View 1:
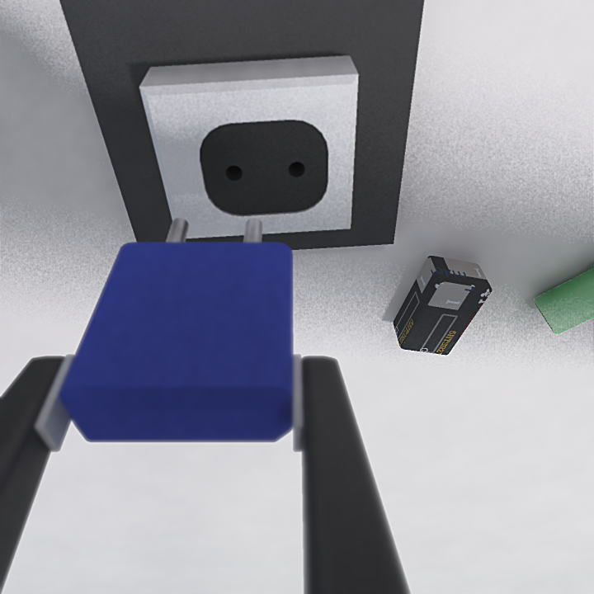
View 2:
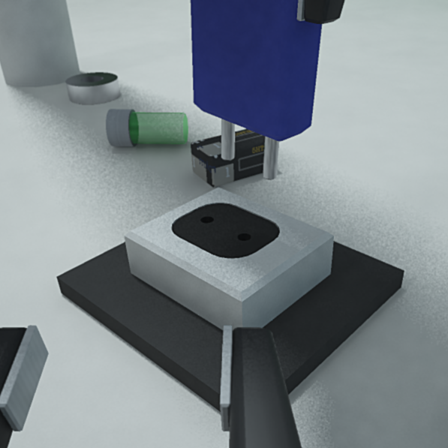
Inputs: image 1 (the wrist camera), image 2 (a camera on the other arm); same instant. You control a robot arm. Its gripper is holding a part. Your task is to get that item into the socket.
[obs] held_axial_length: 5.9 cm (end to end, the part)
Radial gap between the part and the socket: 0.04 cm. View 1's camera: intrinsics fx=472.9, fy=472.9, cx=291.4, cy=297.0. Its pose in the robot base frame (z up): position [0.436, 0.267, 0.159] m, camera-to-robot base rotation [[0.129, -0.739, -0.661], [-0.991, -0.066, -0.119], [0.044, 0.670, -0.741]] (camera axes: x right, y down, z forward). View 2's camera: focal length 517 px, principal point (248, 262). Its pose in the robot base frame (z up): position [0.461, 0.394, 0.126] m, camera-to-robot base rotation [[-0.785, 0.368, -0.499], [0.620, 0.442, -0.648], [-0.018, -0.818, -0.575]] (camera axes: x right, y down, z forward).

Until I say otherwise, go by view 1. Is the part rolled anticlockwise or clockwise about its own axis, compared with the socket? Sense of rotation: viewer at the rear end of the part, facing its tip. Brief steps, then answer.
Across its tip, its midline runs from (172, 223) to (262, 223)
Matched to the socket, that would run from (173, 225) to (262, 222)
So it's rolled about 2° clockwise
So: clockwise

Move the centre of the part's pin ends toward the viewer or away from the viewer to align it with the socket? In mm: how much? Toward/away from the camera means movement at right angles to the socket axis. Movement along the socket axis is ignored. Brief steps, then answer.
View 1: tip at (217, 223), socket at (265, 171)
View 2: tip at (248, 167), socket at (225, 228)
Let g be the gap along the axis, d the offset away from view 1's camera, and s the offset to the right in view 1
s ≈ -12.4 mm
In view 1 it looks 13.2 mm out along the axis: 0.46 g + 0.89 d + 0.08 s = 13.2
In view 2 it looks 19.2 mm out along the axis: 0.86 g + 0.3 d + 0.42 s = 19.2
Solving: g = 27.8 mm, d = 1.6 mm
So: toward, 1.6 mm

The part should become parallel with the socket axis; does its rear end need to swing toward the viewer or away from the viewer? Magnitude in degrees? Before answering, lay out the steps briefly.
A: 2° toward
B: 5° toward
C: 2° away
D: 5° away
If it were straight, the part would be seen about 34° from end-on
It's seen about 36° from end-on
Its rear end leans 36 - 34 = 2° away from the viewer, so its tip points toward the viewer
So: A

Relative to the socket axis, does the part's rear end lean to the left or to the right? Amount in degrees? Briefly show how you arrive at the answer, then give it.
Tip at (217, 223)
50 mm back along its center line: (186, 382)
If it were straight, that would be at (197, 377)
The difference has a component of 11.4 px to the left
At about 5.61 px/mm, that's 11.4 / 5.61 = 2.0 mm
Its rear end leans asin(2.0 / 50) = 2° that way, so its tip points to the right
So: left, 2°

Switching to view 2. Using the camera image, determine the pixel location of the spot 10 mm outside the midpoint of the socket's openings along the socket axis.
(223, 204)

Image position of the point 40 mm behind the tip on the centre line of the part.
(252, 35)

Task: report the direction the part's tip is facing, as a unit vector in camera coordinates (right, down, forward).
[-0.03, 0.81, 0.58]

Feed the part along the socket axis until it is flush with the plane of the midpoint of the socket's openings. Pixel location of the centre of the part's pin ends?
(249, 240)

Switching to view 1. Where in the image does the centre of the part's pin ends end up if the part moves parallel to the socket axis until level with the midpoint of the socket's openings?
(224, 172)
